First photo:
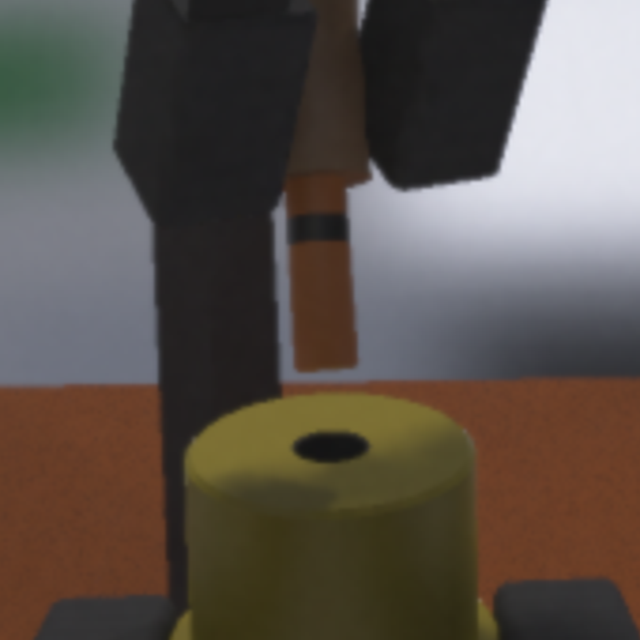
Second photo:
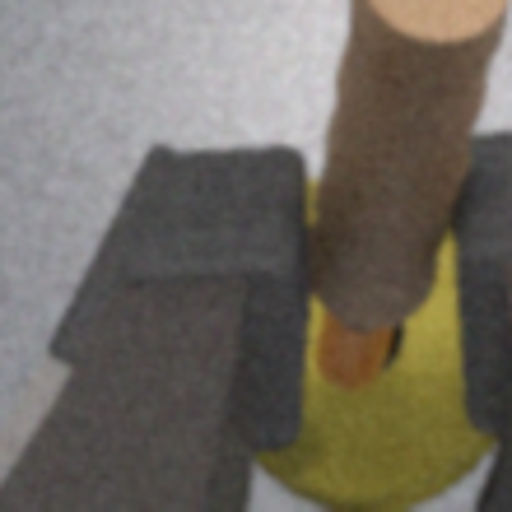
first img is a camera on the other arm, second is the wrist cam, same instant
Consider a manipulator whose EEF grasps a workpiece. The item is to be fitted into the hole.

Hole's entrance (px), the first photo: (330, 446)
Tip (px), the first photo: (326, 368)
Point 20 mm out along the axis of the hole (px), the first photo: (324, 146)
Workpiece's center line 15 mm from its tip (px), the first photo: (312, 139)
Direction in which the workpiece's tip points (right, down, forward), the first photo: [0.07, 0.94, -0.32]
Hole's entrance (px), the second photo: (365, 331)
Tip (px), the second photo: (349, 356)
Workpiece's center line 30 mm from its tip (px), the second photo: (410, 89)
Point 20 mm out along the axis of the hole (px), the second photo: (354, 327)
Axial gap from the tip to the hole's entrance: 5.9 mm
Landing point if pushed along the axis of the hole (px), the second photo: (352, 356)
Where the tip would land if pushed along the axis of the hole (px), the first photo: (328, 456)
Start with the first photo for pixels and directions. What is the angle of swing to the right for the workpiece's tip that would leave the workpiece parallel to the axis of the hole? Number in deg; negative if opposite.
-2
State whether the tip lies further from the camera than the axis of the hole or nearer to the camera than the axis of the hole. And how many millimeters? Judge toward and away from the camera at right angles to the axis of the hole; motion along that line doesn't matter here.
Nearer, 1.6 mm
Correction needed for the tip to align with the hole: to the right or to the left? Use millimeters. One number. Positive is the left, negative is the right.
-0.2
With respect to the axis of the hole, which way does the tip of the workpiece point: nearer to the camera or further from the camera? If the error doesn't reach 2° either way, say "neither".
Nearer
